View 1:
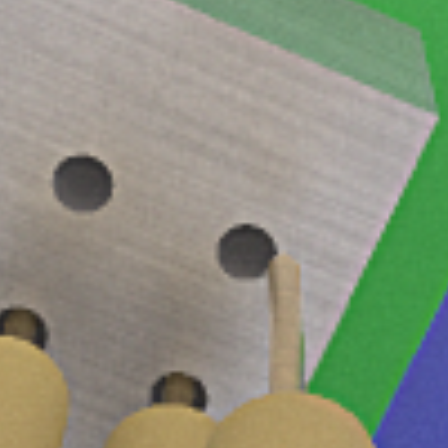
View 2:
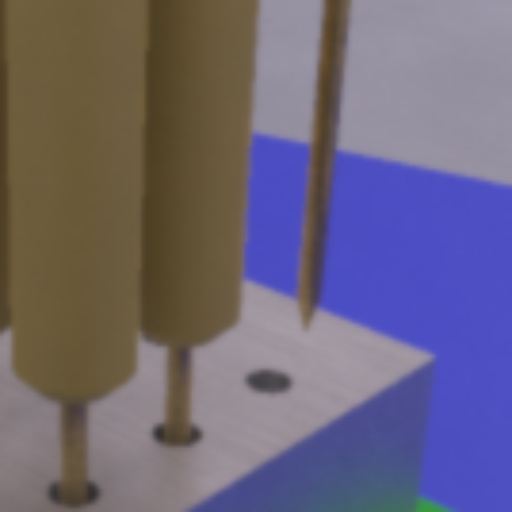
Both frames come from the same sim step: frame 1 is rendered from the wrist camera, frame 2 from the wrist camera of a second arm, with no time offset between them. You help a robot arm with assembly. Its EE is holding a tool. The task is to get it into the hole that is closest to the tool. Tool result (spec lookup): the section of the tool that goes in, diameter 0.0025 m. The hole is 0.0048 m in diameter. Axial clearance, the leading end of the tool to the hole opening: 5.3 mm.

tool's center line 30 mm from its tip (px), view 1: (288, 417)
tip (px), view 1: (283, 254)
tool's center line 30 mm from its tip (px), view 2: (334, 31)
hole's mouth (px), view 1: (246, 252)
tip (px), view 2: (305, 330)
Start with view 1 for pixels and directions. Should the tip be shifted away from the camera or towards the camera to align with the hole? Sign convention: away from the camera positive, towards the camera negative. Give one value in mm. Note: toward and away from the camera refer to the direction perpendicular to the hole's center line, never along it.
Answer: 2
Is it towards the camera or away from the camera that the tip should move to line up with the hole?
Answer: away
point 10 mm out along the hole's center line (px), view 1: (244, 299)
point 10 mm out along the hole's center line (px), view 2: (275, 290)
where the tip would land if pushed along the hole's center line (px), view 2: (301, 378)
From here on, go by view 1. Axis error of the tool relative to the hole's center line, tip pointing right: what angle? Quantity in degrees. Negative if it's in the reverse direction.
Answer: -1
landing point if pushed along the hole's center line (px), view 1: (283, 230)
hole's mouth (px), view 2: (268, 381)
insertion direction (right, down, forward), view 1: [-0.02, -0.41, 0.91]
